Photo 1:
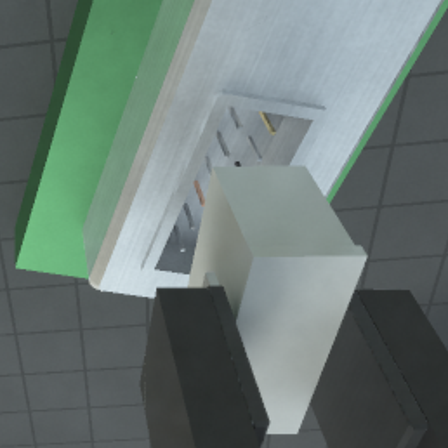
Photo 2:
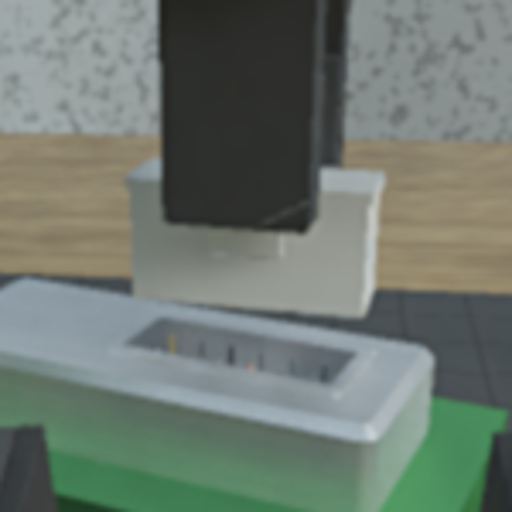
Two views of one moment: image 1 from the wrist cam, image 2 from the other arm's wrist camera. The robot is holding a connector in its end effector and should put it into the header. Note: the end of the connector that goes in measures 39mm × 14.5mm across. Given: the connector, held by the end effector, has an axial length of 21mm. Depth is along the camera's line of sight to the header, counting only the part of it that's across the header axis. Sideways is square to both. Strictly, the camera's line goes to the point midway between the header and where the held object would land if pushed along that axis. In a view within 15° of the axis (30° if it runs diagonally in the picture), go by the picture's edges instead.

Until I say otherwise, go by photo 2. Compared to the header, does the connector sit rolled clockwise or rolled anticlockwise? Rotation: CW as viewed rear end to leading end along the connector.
Anticlockwise
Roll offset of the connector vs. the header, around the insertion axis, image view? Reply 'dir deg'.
ccw 11
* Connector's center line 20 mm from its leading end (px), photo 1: (275,350)
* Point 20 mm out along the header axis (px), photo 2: (240,240)
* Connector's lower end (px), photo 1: (235,254)
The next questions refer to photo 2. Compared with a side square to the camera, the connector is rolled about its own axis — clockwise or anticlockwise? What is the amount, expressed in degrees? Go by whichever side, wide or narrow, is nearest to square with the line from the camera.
Clockwise, 12°
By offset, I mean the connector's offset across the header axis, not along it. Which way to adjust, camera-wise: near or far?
Far.
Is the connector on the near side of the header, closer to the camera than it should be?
Yes
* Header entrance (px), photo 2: (239,348)
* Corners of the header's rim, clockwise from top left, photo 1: (227,106), (313,120), (227,280), (154,269)
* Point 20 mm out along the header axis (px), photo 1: (260,283)
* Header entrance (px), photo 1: (227,200)
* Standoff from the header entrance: 10.7 mm
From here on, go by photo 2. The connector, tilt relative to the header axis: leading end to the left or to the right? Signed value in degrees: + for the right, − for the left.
0
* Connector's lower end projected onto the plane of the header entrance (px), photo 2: (254,352)
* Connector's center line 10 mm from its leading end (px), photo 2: (255,238)
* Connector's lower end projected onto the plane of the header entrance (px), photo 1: (219,212)
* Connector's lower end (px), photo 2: (254,294)
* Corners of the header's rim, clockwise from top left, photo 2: (120,345), (160,316), (359,351), (330,385)
